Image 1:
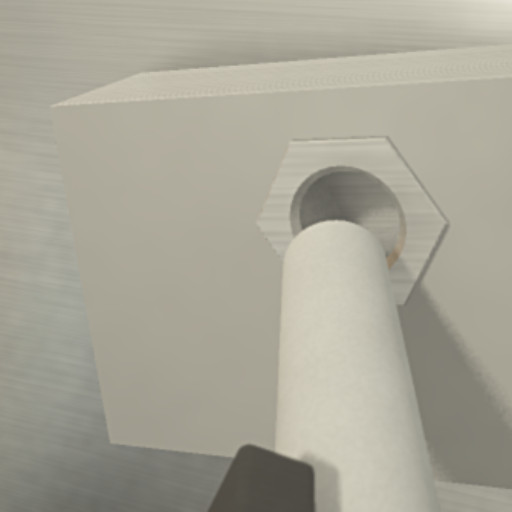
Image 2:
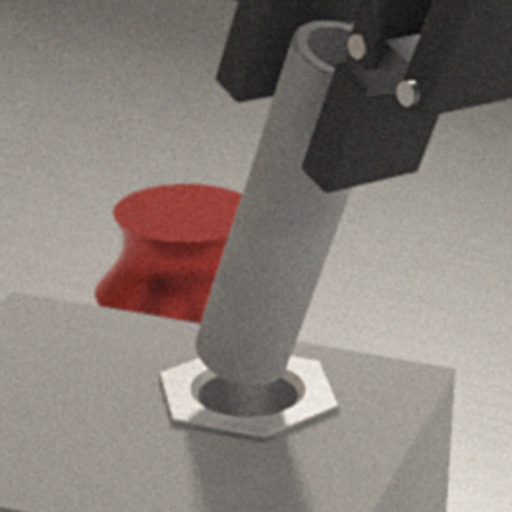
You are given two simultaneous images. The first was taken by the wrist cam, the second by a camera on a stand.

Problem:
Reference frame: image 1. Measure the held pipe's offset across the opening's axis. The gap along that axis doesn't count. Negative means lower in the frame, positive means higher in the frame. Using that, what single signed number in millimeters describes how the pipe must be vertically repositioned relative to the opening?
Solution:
+5 mm
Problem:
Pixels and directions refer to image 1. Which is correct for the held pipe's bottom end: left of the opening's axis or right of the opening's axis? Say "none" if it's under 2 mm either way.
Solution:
none
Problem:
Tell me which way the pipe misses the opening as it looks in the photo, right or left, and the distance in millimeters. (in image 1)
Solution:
Right, 1 millimeter
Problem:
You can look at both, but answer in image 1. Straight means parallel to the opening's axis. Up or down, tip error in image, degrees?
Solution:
Up 5°
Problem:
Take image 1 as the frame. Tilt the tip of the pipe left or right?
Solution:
Right
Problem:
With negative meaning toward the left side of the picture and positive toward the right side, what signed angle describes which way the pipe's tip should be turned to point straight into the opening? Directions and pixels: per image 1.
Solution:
+19°
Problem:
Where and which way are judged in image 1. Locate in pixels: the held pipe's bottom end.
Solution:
(334, 267)
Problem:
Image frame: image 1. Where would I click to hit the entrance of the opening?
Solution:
(346, 223)
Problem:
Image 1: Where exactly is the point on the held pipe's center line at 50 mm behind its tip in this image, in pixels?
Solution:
(352, 469)
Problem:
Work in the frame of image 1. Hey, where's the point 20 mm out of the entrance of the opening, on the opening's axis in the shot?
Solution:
(319, 265)
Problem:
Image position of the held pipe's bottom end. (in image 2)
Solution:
(241, 352)
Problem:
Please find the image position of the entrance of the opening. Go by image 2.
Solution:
(248, 388)
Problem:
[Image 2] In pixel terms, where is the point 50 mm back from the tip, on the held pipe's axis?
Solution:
(301, 177)
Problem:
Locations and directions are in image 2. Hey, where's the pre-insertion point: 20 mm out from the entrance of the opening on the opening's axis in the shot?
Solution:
(248, 309)
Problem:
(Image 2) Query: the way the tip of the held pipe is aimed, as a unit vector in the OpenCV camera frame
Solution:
[-0.29, 0.74, 0.61]
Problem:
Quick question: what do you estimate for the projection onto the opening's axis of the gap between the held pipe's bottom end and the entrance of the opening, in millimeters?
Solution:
11 mm
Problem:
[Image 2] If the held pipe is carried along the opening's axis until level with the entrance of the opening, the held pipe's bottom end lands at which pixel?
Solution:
(241, 397)
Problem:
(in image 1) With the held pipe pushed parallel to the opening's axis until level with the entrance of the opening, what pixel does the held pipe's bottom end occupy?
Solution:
(349, 243)
